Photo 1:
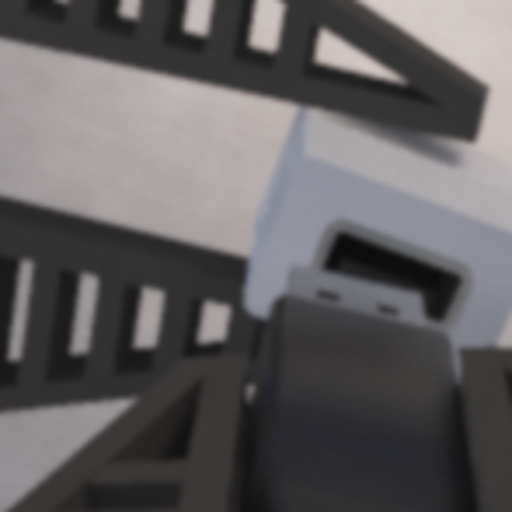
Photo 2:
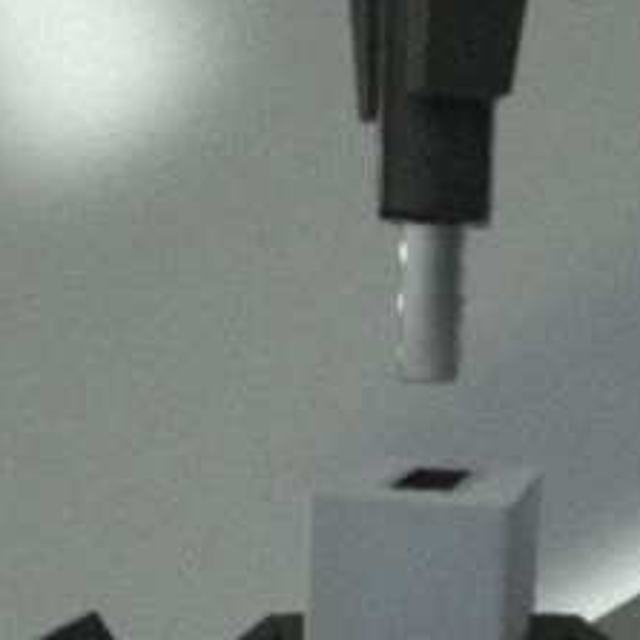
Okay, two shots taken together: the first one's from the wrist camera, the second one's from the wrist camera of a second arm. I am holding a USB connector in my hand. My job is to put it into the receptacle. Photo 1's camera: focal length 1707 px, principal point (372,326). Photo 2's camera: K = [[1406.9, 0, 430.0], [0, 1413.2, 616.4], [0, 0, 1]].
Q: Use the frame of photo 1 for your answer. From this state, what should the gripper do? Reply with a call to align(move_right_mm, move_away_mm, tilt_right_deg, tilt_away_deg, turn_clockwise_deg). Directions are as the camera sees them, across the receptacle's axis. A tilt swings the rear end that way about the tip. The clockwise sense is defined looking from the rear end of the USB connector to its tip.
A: align(3.8, 1.4, 0, 0, 7)

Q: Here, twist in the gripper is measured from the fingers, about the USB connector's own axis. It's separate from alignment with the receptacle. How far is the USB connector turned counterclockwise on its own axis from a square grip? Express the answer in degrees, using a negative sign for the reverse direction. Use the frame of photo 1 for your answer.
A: -16
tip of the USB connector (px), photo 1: (350,301)
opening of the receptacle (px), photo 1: (391,277)
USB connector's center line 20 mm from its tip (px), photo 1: (353,399)
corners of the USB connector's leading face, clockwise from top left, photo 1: (290,262), (422,293), (409,339), (278,308)
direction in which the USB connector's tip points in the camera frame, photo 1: [-0.03, -0.39, 0.92]
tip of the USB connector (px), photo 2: (431,378)
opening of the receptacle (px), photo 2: (432,479)
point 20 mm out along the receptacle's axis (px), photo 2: (441,236)
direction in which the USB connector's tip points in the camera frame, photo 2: [-0.03, 0.97, 0.23]
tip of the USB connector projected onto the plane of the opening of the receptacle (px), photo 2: (428,486)
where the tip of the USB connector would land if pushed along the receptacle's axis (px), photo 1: (349,265)

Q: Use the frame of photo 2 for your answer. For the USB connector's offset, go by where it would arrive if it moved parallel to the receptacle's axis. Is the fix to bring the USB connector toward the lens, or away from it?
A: Away from the lens, 4.0 mm.

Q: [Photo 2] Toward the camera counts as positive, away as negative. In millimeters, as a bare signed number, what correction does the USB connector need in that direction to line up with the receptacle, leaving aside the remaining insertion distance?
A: -4.0

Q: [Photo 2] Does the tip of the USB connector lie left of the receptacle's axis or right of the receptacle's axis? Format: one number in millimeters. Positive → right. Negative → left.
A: -0.4

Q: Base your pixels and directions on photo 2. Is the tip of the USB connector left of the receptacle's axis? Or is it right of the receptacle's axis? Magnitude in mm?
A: 0.4 mm left
